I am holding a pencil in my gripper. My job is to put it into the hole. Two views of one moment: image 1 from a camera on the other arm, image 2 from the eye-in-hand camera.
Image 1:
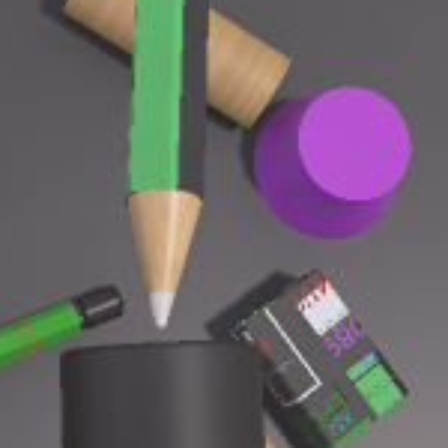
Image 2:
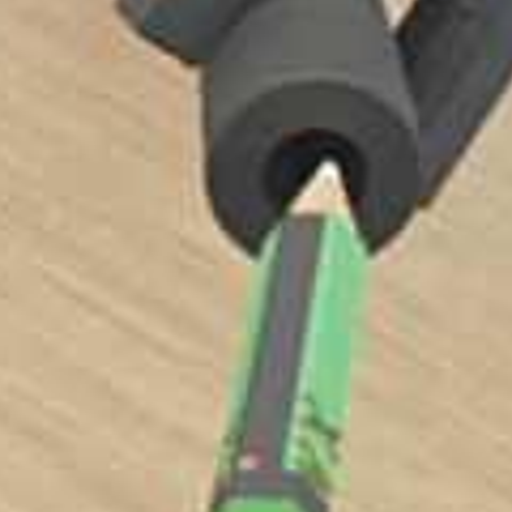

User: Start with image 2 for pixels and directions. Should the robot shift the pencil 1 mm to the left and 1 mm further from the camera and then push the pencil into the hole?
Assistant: No. Tilt the pencil's back end 10.2 degrees to the right and 4.9 degrees nearer to the camera, pivoting on its leading end. Then make that move, and slide it straight in.
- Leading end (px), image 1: (160, 327)
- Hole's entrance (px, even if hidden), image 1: (159, 348)
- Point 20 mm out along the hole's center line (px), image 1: (151, 121)
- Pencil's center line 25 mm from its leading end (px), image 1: (169, 60)
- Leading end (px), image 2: (329, 167)
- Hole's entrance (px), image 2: (315, 177)
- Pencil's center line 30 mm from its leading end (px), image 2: (287, 406)
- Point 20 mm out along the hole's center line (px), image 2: (334, 301)
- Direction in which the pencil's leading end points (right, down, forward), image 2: [0.14, -0.58, 0.80]
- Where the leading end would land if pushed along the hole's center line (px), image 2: (327, 158)
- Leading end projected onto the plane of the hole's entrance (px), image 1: (160, 346)
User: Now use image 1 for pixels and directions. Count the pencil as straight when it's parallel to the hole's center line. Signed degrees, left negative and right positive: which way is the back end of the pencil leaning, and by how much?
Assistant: +4.2°
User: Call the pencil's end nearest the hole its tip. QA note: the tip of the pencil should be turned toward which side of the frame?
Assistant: Right
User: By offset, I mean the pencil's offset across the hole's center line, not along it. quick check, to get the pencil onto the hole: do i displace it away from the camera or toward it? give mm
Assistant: away from the camera, 2 mm
